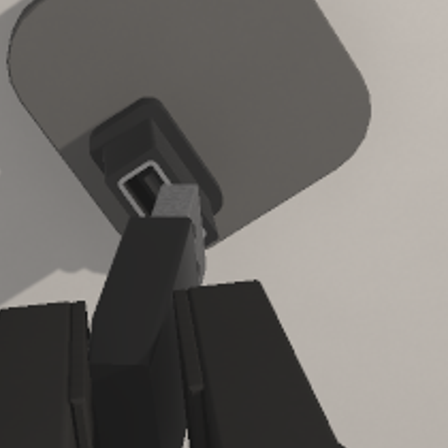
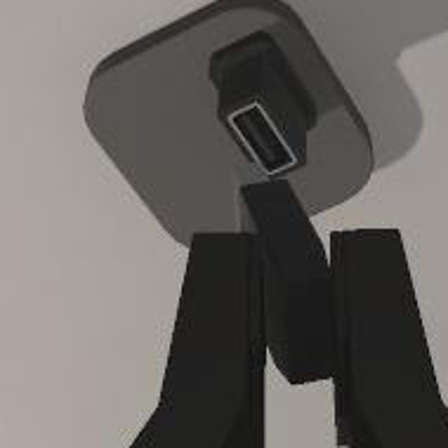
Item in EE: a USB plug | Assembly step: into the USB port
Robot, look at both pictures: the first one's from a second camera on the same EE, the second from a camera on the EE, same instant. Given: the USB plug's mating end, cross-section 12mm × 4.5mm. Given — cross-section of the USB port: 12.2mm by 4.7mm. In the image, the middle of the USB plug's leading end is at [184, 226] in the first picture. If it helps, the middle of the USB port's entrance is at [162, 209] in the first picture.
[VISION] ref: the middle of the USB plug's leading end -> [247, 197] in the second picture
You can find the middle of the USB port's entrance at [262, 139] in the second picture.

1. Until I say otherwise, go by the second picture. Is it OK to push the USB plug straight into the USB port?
Not yet. Tilt the USB plug's tail end 13° left and 9° to the far side, pivoting on its tip. Twist it 28° counterclockwise, as seen from its tail end. Shift the USB plug 2 mm right and 3 mm to the near side. Then push it straight in.

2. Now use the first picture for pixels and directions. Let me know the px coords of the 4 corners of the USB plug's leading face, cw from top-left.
[160, 183], [197, 183], [206, 267], [171, 267]

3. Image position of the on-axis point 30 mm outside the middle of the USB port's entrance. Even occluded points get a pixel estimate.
[178, 311]

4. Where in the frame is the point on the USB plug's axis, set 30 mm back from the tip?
[139, 382]

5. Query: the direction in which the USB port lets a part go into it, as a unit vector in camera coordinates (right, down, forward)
[-0.02, -0.37, 0.93]

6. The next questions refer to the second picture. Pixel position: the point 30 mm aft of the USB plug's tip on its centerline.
[297, 302]

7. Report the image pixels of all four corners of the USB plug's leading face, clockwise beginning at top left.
[231, 164], [260, 160], [264, 229], [235, 234]

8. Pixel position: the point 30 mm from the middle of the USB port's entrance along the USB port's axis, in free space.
[260, 259]

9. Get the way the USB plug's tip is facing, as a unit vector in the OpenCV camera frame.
[-0.24, -0.38, 0.89]

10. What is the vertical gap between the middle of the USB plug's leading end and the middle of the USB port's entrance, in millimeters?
12 mm

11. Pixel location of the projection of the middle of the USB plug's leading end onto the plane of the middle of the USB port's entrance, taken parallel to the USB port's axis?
[249, 152]

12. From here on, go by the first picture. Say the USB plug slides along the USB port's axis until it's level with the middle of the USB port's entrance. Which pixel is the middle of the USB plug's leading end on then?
[177, 190]
